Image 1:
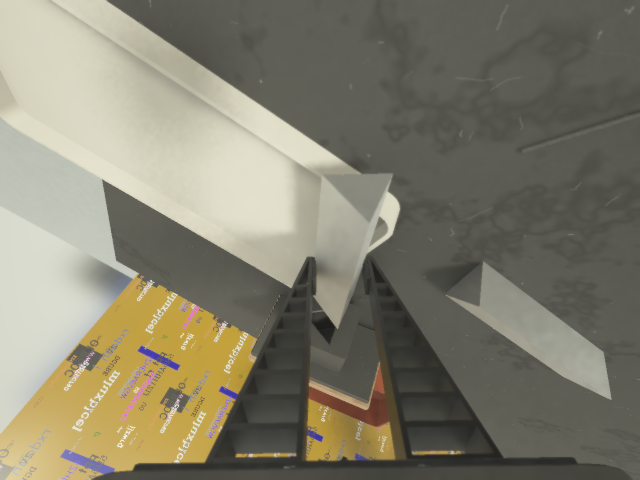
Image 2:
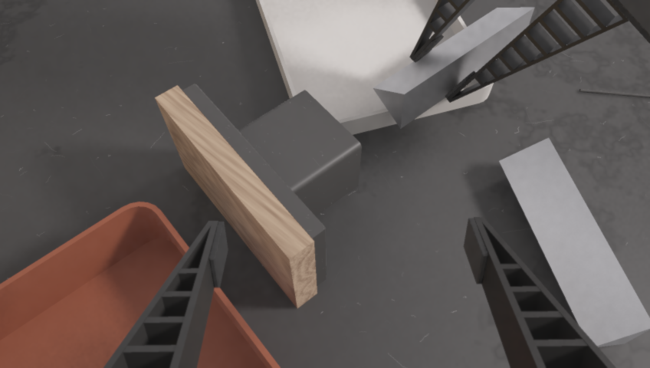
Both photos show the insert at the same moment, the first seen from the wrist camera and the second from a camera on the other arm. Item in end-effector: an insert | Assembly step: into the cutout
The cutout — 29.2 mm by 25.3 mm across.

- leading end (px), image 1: (334, 304)
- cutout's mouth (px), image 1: (325, 321)
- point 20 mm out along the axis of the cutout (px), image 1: (327, 311)
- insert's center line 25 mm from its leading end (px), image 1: (338, 287)
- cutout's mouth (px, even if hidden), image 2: (331, 139)
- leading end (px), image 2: (392, 103)
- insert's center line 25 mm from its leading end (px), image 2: (424, 82)
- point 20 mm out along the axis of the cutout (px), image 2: (359, 120)
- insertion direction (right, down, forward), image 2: [-0.78, 0.54, -0.32]
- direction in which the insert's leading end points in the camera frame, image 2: [-0.78, 0.54, -0.32]
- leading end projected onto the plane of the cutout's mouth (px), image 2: (336, 141)
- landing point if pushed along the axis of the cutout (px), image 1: (329, 326)
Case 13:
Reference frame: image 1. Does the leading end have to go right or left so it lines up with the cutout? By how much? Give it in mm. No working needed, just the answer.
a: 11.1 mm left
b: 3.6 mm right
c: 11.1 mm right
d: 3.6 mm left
d
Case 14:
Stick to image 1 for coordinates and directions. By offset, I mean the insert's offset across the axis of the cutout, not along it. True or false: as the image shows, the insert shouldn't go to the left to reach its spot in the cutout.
False
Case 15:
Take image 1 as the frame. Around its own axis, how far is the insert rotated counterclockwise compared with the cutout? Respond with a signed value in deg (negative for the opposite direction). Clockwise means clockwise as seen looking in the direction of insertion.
-4
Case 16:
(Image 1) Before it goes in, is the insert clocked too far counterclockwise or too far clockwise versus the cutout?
clockwise
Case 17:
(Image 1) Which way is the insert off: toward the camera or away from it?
Toward the camera, 3.2 mm.
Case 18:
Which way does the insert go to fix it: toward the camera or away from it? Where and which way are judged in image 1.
Away from the camera, 3.2 mm.
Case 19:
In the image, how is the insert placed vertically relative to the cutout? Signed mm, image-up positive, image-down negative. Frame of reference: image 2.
-2.3 mm
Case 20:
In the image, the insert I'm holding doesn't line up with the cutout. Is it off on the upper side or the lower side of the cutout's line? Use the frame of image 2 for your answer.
lower
